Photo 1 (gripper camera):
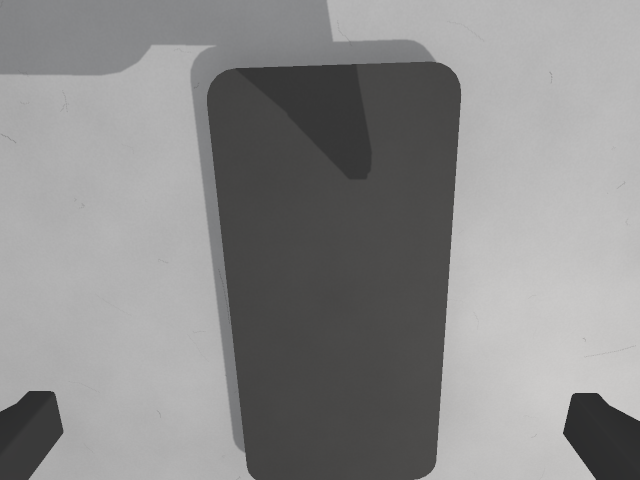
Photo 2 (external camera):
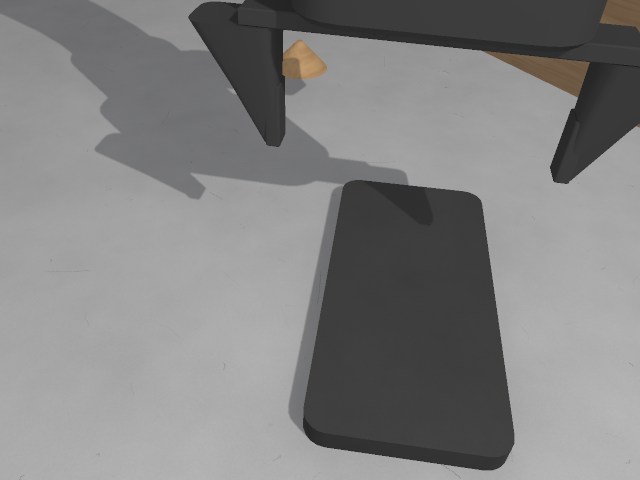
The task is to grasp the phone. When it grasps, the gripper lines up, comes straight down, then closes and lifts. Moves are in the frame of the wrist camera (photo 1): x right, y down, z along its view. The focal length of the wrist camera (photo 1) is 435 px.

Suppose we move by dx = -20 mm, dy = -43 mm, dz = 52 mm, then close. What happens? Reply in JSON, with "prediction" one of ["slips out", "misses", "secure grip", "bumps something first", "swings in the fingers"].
{"prediction": "bumps something first"}

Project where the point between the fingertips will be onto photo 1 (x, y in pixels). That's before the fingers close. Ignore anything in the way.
[256, 217]

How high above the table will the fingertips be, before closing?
7 mm

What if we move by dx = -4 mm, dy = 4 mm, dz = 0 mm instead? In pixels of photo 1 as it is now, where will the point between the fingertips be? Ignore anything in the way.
[293, 433]

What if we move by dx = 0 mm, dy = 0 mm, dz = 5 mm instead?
[315, 403]
